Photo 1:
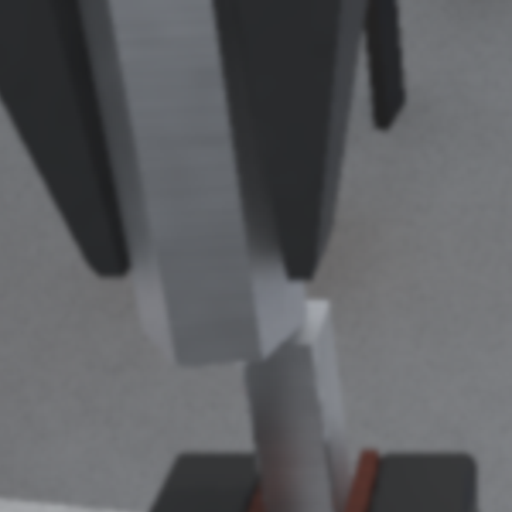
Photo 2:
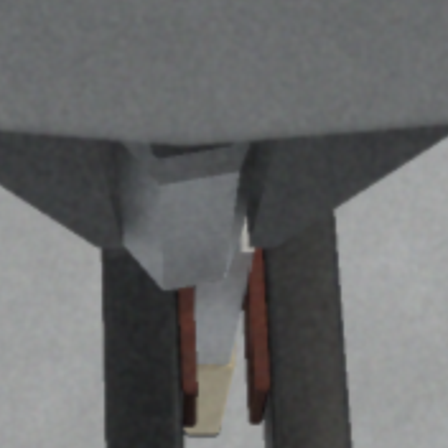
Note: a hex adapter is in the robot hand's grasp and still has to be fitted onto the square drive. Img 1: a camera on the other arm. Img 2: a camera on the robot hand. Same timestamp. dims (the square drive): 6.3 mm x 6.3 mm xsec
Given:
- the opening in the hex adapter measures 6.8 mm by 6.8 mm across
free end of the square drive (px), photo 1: (283, 321)
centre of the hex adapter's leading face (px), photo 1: (226, 327)
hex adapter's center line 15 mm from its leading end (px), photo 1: (199, 157)
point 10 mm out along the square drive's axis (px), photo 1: (267, 214)
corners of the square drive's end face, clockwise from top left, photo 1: (253, 298), (330, 300), (314, 345), (234, 343)
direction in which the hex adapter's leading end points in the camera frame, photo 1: [-0.01, 0.86, 0.51]
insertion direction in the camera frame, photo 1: [0.00, 0.84, 0.54]
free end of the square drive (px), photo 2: (224, 222)
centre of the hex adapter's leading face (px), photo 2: (184, 235)
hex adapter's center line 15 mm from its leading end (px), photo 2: (185, 191)
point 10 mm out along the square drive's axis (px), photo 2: (227, 197)
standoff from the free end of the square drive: 0 mm
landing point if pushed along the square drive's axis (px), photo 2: (184, 236)
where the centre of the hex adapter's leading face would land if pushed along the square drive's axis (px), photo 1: (227, 330)
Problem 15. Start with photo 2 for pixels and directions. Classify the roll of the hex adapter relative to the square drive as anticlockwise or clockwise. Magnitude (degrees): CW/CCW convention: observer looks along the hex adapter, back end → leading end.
10 degrees anticlockwise
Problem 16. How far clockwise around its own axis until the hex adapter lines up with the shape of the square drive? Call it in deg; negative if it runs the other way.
10
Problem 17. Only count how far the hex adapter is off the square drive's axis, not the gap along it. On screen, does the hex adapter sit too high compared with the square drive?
No
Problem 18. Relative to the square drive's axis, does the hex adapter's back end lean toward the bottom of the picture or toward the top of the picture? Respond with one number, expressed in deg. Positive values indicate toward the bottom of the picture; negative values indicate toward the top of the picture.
-2
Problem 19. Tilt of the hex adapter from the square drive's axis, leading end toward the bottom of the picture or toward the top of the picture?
down
